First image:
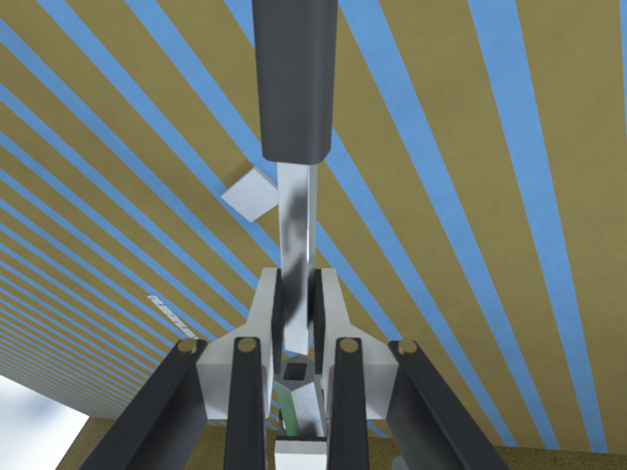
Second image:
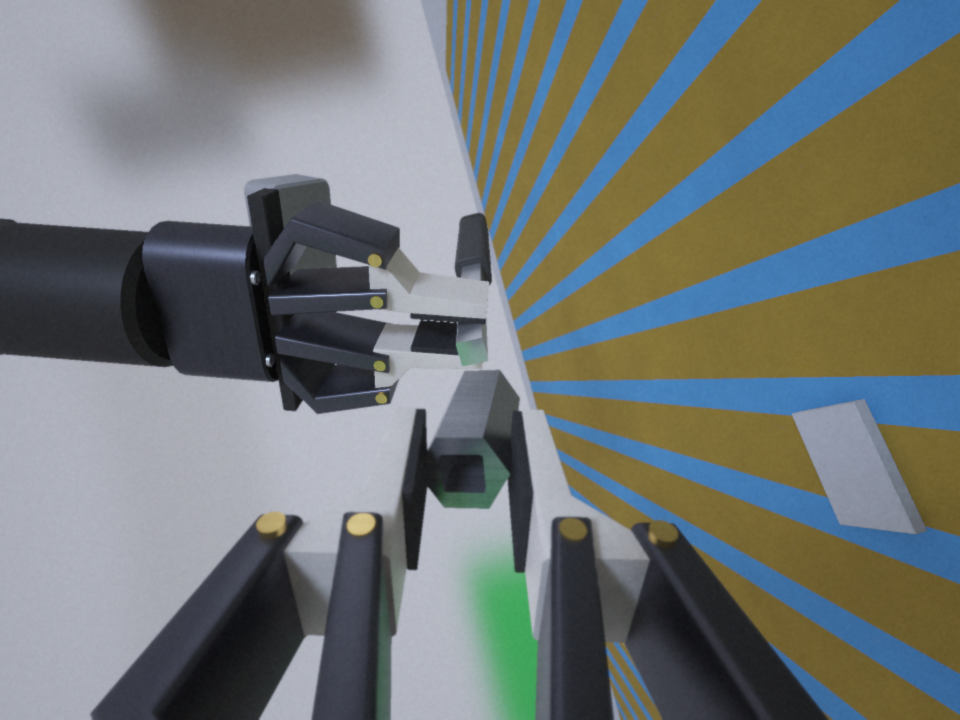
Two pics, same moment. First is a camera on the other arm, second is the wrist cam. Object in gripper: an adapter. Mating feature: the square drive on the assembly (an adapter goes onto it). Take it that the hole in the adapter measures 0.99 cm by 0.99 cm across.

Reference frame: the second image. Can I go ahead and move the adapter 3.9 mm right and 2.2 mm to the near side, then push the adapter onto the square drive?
Not yet. That move goes the wrong way. Swing the adapter's rear end 8° right and 9° to the far side, pivoting on its leading end. Turn it 7° counterclockwise, as seen from its rear end. Shift the adapter 3.9 mm left and 2.2 mm to the near side. Then guide it straight on.
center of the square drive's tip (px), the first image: [299, 342]
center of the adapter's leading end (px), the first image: [295, 371]
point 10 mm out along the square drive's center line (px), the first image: [299, 358]
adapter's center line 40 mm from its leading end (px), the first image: [308, 429]
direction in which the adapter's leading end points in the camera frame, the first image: [-0.15, -0.91, -0.39]
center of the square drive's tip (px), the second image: [472, 352]
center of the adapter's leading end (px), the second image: [484, 398]
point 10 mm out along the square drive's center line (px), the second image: [472, 367]
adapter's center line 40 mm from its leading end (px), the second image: [462, 473]
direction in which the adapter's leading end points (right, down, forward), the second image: [0.15, -0.33, 0.93]
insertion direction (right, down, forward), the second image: [0.01, -0.48, 0.88]
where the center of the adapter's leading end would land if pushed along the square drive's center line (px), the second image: [483, 357]
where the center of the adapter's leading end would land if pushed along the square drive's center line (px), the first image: [294, 334]

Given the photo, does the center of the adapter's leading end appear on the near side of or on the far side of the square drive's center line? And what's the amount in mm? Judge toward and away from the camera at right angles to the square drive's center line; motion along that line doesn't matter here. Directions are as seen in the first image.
far side, 4.1 mm
